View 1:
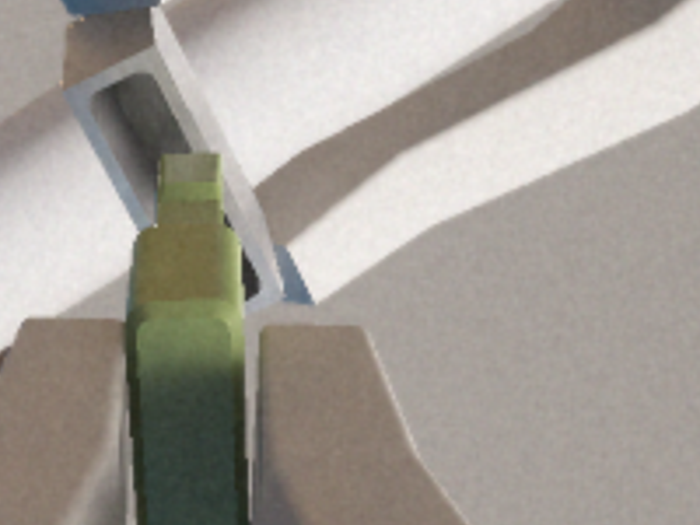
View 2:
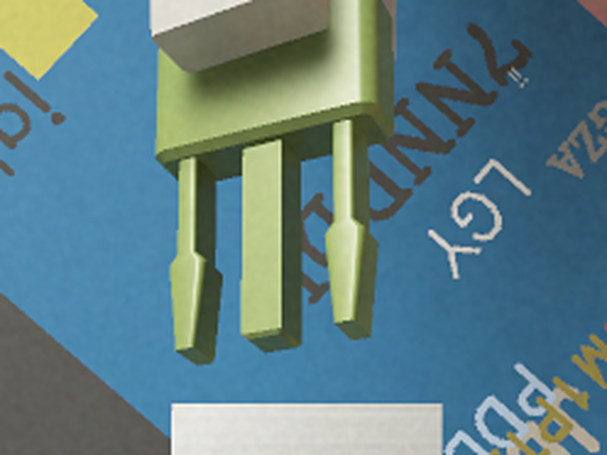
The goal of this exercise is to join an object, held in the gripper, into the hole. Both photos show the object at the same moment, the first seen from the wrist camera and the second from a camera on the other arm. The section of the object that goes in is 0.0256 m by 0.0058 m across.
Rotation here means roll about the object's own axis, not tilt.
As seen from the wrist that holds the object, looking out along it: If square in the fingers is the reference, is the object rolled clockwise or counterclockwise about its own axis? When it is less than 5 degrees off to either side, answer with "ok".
ok

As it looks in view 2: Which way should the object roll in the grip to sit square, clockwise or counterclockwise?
counterclockwise
